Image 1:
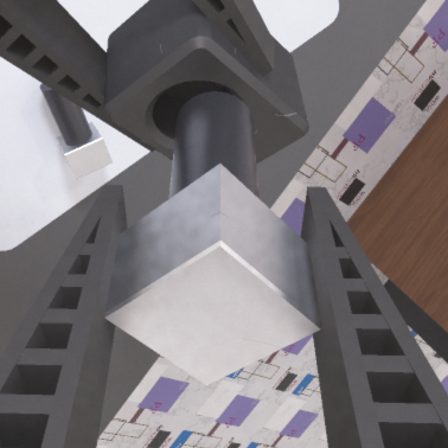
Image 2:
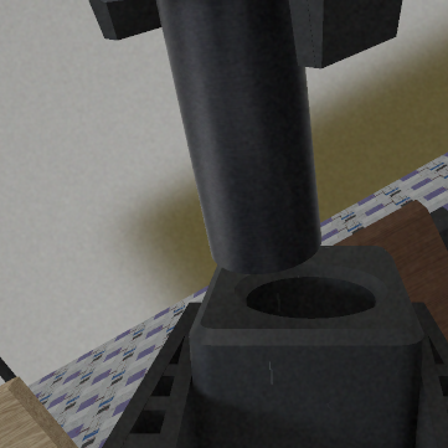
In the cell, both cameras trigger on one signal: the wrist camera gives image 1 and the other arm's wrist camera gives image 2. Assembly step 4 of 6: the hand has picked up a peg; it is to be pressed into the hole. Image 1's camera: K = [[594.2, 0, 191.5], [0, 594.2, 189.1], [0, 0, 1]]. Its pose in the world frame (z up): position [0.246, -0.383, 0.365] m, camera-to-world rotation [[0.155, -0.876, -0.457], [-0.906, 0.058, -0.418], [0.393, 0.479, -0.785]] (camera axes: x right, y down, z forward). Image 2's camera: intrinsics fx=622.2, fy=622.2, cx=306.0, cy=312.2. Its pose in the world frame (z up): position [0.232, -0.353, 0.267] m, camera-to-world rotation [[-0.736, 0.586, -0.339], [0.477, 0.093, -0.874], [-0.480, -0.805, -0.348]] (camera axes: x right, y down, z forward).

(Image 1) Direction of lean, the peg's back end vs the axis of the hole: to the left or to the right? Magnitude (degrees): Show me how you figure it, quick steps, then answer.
Tip at (214, 125)
50 mm back along its center line: (213, 272)
If it were straight, that would be at (233, 307)
The difference has a component of 17.1 px to the left
At about 5.23 px/mm, that's 17.1 / 5.23 = 3.3 mm
Its back end leans asin(3.3 / 50) = 4° that way, so its tip points to the right
Answer: left, 4°

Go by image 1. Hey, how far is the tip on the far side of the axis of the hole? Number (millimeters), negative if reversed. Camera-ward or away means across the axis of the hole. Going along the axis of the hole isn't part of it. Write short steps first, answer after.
Image 1: tip at (214, 125), hole at (196, 119)
Image 2: tip at (266, 244), hole at (310, 288)
Let g be the gap along the axis, d the offset away from image 1's camera, and s the offset to the right in image 1
s ≈ 4.6 mm
In image 1 it looks 1.8 mm out along the axis: 0.72 g + 0.7 d - 0.01 s = 1.8
In image 2 it looks 7.6 mm out along the axis: 0.94 g + 0.28 d + 0.22 s = 7.6
Solving: g = 9.0 mm, d = -6.6 mm
Answer: -6.6

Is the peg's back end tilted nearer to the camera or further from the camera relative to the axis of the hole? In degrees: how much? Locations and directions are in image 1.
nearer, 14°

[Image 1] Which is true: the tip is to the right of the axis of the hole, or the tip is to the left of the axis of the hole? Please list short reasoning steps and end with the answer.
Tip at (214, 125), hole at (196, 119)
Gap along the axis ≈ 9.0 mm
Pushed straight in, it lands at (212, 99)
Its miss has a component of 17.4 px to the right
Scale that way ≈ 3.8 px/mm
Offset = 17.4 / 3.8 = 4.6 mm
Answer: right

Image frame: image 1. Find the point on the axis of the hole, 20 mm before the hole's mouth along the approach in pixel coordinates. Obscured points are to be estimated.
(200, 177)

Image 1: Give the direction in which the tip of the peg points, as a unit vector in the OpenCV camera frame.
[0.04, -0.63, 0.78]

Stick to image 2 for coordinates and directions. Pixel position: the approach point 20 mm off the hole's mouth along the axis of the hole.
(311, 177)

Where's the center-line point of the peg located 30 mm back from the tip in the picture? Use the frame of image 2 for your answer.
(238, 62)

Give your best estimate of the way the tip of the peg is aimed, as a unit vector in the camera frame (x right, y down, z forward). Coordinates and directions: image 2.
[0.10, 0.80, 0.59]

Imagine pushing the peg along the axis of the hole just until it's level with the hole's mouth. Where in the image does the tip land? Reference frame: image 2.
(267, 293)

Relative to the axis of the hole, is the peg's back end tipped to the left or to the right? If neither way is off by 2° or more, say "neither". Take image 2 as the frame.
left

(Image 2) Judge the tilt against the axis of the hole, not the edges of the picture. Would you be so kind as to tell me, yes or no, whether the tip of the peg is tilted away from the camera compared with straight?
Yes

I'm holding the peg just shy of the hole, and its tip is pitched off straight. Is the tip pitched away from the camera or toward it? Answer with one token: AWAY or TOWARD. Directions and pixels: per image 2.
AWAY
